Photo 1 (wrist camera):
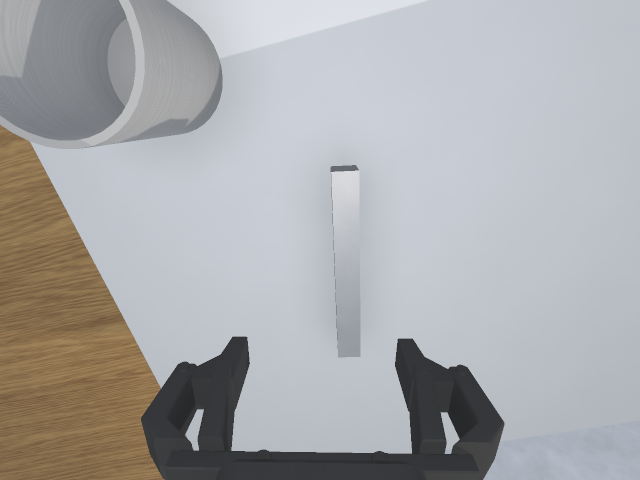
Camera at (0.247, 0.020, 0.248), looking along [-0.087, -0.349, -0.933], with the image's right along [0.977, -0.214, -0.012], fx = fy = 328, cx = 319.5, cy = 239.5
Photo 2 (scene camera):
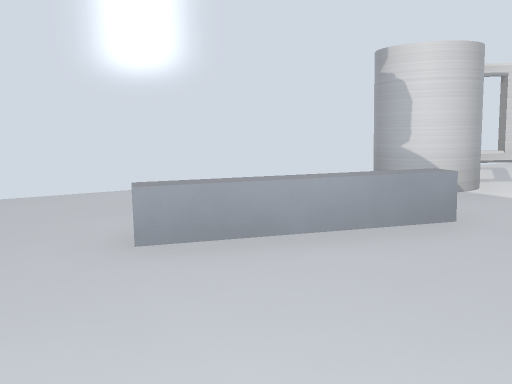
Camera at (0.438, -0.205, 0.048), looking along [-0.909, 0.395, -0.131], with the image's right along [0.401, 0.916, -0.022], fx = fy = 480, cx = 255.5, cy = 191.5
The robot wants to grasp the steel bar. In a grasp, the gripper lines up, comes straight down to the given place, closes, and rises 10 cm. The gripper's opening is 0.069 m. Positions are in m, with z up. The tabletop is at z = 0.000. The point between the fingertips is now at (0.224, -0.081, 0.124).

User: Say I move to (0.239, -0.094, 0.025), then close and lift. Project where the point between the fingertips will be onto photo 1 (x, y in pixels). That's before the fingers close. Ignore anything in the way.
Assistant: (345, 274)

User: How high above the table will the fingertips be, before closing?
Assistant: 0.025 m

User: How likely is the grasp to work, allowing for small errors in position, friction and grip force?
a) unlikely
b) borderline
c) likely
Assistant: b

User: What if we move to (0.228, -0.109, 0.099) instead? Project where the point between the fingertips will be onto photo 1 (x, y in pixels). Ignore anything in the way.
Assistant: (338, 359)

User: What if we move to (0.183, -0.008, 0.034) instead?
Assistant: (238, 180)

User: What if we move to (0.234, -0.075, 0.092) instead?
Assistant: (338, 300)

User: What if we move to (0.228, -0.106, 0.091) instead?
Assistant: (337, 345)
